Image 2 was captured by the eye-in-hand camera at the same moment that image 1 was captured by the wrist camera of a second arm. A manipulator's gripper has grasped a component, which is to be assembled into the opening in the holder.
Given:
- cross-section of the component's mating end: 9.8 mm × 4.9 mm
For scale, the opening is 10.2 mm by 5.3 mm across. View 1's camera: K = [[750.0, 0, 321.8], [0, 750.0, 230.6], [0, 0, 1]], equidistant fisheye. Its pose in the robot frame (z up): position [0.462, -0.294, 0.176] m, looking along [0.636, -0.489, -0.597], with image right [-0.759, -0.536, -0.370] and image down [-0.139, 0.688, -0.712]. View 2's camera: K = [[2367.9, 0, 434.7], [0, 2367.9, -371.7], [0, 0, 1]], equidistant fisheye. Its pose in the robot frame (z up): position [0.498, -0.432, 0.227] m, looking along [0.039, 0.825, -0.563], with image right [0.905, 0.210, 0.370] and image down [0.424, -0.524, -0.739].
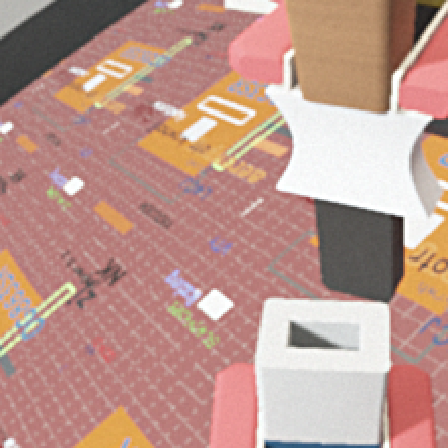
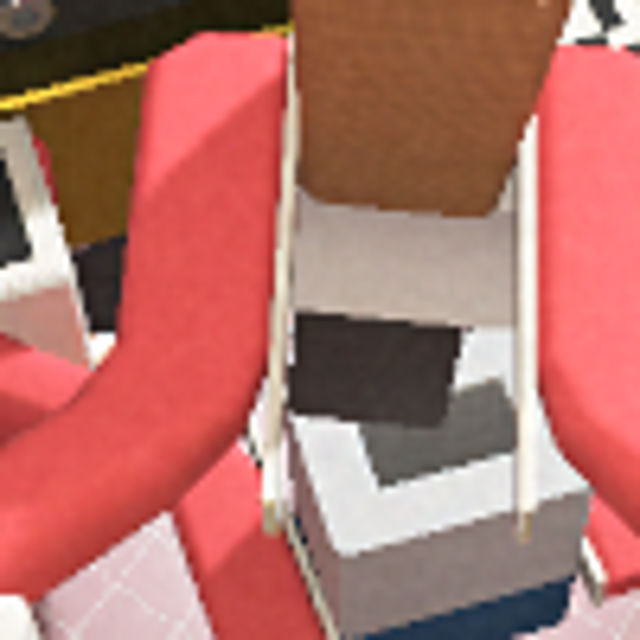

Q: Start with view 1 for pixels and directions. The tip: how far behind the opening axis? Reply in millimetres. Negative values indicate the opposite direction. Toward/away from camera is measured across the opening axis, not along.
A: 0.0
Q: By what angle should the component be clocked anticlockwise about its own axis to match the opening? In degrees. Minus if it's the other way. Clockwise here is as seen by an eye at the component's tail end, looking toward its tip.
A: 21
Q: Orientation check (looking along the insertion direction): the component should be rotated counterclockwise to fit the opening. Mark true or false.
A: True
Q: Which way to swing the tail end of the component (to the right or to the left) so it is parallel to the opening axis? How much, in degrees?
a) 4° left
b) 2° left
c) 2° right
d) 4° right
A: d
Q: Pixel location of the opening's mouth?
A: [324, 334]
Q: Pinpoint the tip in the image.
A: [363, 287]
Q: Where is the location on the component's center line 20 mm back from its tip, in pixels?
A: [358, 160]
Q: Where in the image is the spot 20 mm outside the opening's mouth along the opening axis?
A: [326, 222]
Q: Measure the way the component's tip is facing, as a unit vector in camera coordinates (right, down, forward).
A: [0.06, 0.78, 0.63]
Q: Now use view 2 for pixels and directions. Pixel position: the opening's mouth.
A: [439, 433]
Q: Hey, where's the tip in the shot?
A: [366, 394]
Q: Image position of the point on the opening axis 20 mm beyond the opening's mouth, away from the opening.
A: [449, 297]
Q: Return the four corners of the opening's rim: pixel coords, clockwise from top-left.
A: [354, 419], [499, 379], [525, 447], [377, 488]
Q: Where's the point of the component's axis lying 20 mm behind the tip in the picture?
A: [390, 235]
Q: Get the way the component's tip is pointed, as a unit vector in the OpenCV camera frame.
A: [-0.09, 0.70, 0.70]
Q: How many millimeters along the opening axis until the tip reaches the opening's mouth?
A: 9.4 mm
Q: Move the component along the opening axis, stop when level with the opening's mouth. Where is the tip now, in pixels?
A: [365, 453]
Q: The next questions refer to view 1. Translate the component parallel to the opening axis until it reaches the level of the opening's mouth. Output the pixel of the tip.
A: [360, 335]
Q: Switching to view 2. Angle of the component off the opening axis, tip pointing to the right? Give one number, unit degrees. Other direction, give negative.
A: -4
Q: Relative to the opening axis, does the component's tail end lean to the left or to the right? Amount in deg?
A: 4° right
